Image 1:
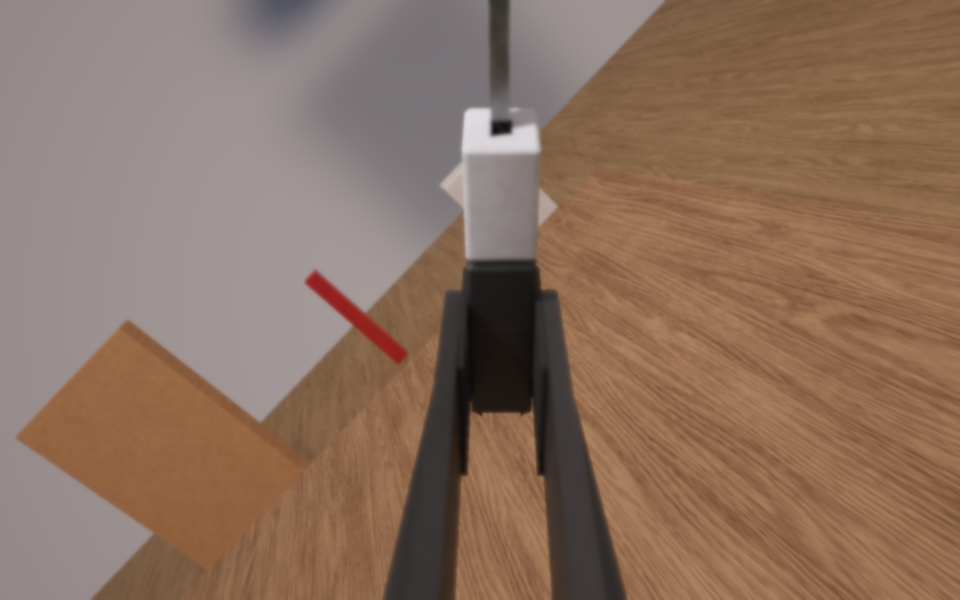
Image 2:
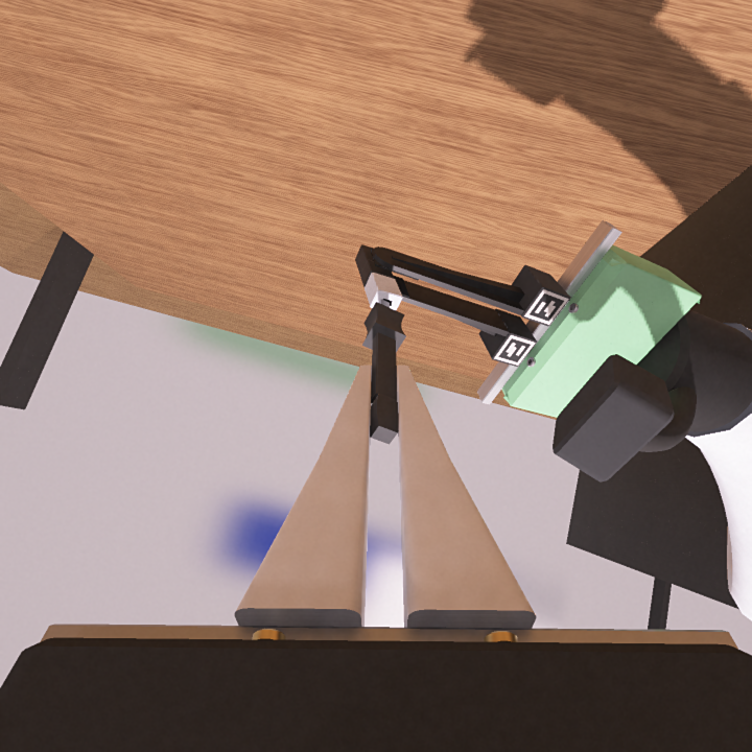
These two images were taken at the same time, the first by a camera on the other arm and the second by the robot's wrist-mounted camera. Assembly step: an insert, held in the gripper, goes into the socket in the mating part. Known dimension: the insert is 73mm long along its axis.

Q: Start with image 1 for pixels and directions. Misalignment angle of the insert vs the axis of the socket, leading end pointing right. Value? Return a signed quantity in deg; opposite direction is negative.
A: 0
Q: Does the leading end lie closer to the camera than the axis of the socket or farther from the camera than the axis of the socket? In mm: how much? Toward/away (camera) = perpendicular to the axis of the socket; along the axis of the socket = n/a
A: 1.2 mm farther
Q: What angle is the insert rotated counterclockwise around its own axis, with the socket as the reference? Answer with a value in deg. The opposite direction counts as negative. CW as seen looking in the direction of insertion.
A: -3
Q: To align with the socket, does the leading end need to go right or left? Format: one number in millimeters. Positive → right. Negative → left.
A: 0.1
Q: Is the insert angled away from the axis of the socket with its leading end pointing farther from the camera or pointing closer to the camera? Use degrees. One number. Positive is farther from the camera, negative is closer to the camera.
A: -13
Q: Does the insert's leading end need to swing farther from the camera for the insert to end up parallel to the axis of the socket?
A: yes
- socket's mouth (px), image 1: (501, 127)
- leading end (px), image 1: (500, 117)
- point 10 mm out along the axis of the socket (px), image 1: (501, 36)
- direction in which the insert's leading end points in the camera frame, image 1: [0.02, 0.91, 0.42]
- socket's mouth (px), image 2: (386, 302)
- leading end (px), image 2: (384, 302)
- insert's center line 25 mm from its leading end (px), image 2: (384, 336)
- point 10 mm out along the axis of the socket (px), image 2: (392, 316)
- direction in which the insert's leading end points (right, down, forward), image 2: [0.01, -0.61, 0.80]
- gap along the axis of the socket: 0.6 mm
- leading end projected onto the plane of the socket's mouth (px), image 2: (383, 301)
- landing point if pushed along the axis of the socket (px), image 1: (500, 122)
